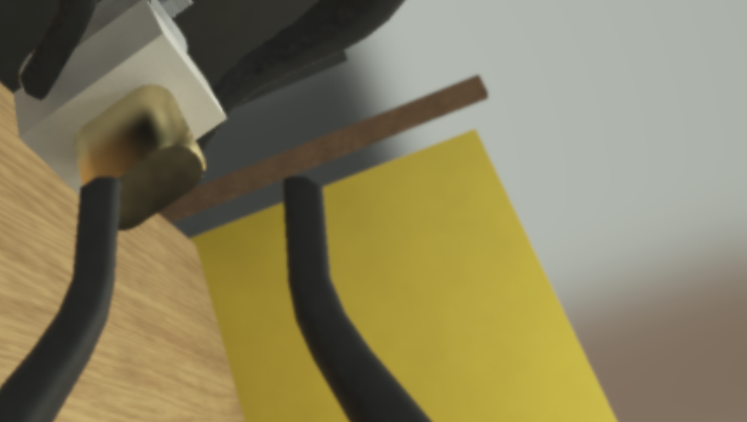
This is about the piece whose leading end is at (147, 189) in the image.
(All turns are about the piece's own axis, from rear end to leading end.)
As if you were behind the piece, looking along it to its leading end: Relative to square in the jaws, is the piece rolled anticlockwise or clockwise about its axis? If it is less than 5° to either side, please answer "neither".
Anticlockwise
